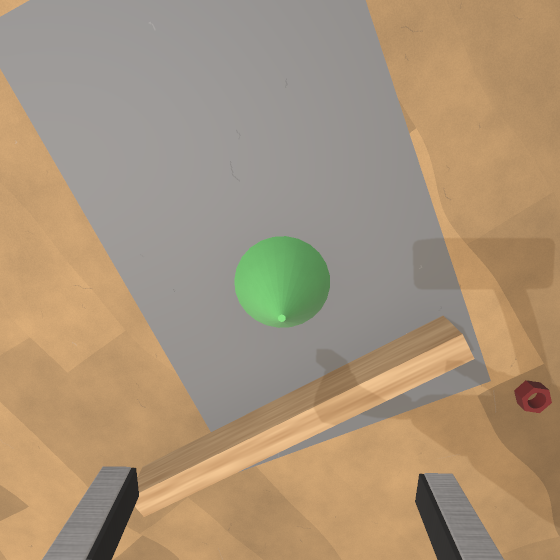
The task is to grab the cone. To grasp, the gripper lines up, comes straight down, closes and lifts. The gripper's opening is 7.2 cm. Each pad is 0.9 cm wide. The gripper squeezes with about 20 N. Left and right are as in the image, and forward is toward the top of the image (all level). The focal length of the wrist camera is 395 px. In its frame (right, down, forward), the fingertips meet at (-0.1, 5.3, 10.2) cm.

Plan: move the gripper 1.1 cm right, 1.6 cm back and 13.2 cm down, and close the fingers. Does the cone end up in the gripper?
No

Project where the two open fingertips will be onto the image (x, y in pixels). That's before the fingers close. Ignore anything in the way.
(237, 330) and (359, 332)

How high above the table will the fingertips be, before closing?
4.0 cm

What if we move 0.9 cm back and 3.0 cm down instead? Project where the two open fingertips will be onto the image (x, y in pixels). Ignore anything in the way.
(171, 435) and (385, 439)

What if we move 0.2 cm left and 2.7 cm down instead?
(159, 416) and (382, 421)

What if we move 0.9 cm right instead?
(171, 481) and (450, 487)

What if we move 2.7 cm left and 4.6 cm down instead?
(108, 384) and (302, 388)

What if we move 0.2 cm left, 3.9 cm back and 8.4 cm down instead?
(202, 413) and (349, 416)

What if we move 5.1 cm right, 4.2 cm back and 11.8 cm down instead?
(307, 381) and (432, 384)

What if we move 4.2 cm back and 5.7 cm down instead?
(194, 457) and (364, 461)

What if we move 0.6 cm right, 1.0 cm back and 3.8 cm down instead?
(194, 420) and (395, 424)
